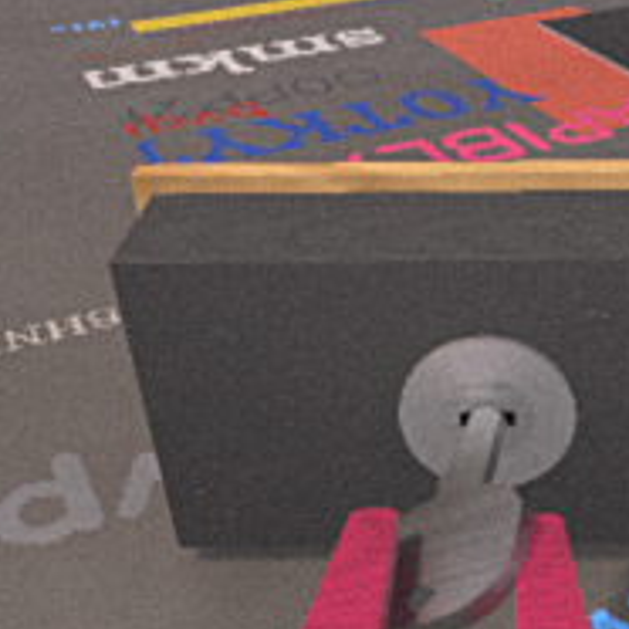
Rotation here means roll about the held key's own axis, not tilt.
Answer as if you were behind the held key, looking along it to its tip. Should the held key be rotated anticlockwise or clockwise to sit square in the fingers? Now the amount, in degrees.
clockwise, 31°
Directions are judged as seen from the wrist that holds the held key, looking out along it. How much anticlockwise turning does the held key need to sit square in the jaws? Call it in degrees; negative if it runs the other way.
-31
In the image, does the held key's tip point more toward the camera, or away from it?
away
